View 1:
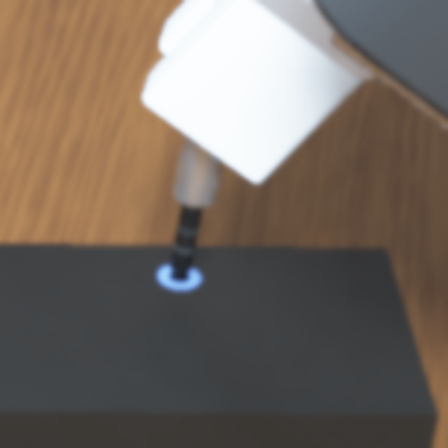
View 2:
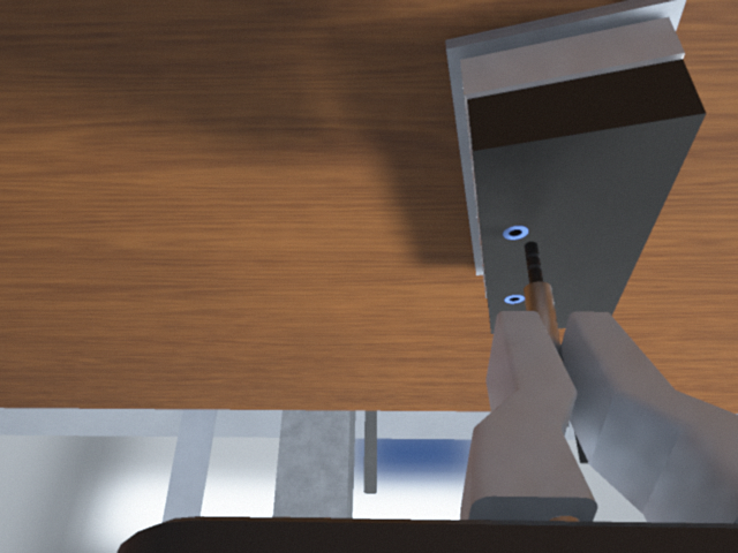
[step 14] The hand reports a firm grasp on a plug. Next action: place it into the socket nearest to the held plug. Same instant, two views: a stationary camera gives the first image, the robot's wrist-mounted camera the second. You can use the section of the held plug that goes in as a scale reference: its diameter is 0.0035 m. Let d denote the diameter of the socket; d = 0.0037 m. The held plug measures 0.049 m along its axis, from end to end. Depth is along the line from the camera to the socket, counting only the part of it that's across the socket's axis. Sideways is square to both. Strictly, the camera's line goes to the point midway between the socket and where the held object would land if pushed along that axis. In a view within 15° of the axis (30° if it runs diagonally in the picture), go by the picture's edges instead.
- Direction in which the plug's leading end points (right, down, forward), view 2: [0.05, -0.85, 0.52]
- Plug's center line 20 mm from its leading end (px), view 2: (540, 309)
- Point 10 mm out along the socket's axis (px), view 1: (185, 225)
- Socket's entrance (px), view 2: (515, 232)
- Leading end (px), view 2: (530, 243)
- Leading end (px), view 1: (179, 270)
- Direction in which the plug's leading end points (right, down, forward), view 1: [-0.11, 0.83, 0.55]
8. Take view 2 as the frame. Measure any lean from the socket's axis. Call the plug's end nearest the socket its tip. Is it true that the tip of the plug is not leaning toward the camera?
Yes
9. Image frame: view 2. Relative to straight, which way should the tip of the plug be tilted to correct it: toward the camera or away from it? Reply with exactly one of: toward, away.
toward
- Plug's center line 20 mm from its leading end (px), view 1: (200, 162)
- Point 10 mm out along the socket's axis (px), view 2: (520, 264)
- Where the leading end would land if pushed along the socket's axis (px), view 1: (177, 289)
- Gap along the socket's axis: 4 mm
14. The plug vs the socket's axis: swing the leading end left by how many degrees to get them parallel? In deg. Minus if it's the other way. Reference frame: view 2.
0.9
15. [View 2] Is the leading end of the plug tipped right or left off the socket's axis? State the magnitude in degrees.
Right, 0.9°
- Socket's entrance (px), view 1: (179, 277)
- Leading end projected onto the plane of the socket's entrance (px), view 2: (528, 232)
